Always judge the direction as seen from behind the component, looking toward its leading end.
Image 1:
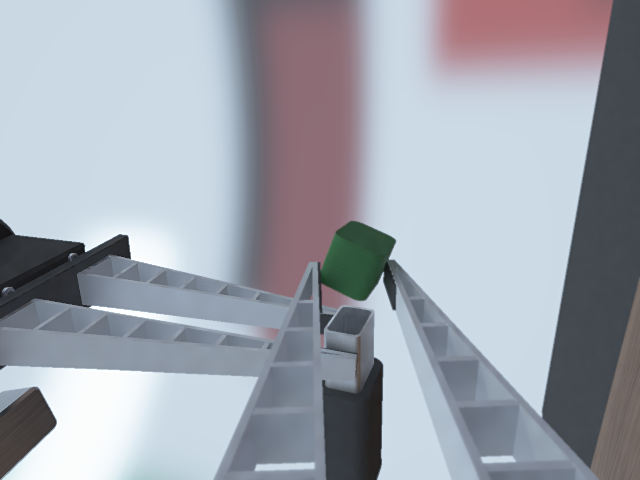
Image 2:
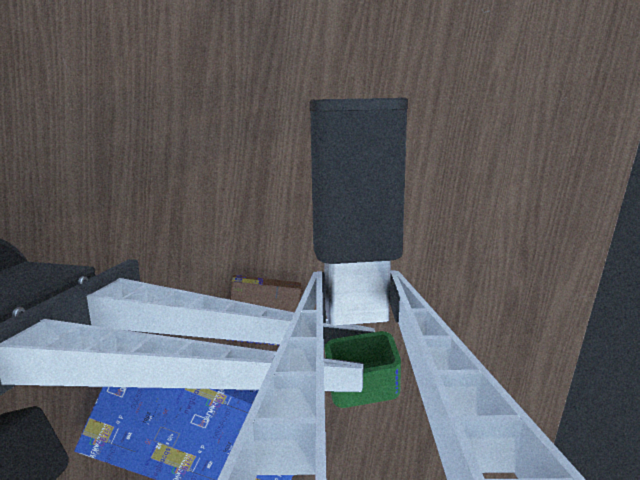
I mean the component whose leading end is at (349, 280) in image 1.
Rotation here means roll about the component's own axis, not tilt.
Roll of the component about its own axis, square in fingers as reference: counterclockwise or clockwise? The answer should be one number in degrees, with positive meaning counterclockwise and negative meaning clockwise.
-21.6
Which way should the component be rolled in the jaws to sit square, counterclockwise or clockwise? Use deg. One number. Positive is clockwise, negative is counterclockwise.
-21.6
